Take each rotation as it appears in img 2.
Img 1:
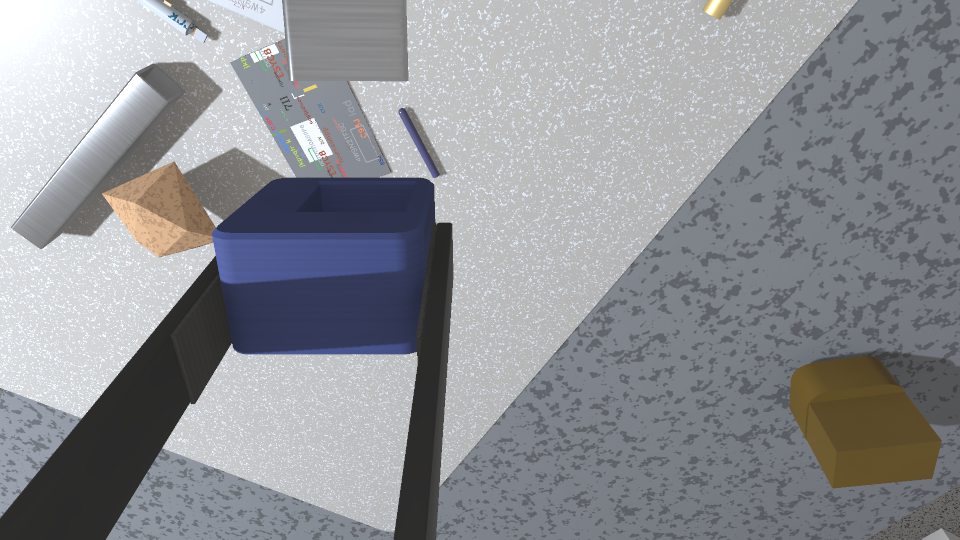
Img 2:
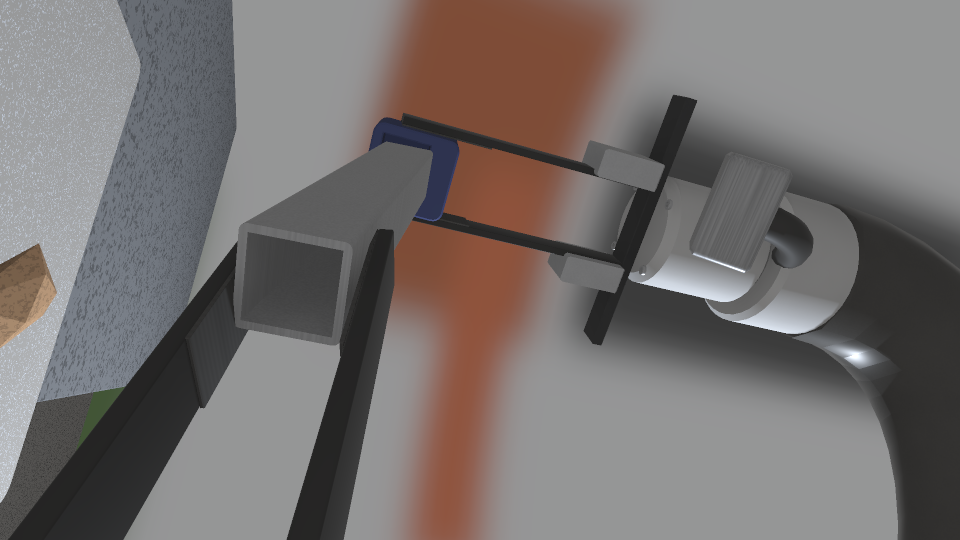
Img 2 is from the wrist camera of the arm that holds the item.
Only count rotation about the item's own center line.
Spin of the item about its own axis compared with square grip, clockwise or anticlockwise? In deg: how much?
Clockwise, 9 degrees
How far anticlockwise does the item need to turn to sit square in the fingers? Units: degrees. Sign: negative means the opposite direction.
9
